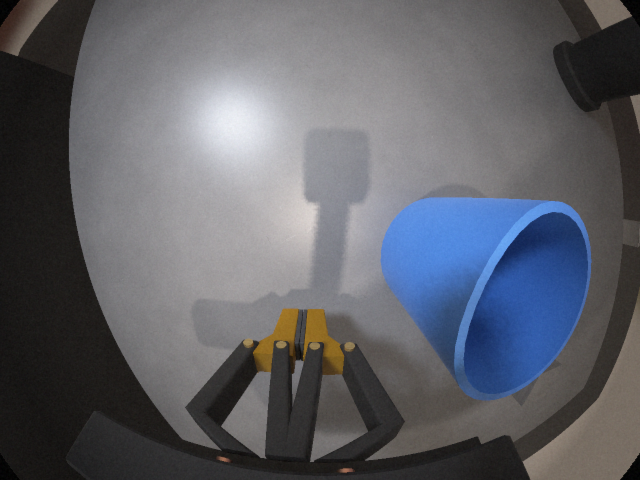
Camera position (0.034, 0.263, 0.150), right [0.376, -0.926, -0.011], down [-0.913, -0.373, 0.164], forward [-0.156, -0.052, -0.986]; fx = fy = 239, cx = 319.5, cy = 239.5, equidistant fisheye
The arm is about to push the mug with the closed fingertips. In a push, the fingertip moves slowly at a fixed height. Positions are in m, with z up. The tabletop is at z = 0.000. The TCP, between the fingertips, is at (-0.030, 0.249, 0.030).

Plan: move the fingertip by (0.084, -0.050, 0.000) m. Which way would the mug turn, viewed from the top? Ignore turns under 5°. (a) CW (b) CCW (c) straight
a

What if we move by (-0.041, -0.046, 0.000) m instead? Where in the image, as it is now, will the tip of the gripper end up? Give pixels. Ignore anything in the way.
(346, 387)

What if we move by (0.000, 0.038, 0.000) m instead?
(241, 292)

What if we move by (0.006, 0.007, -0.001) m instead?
(296, 304)

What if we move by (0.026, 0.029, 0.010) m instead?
(265, 262)
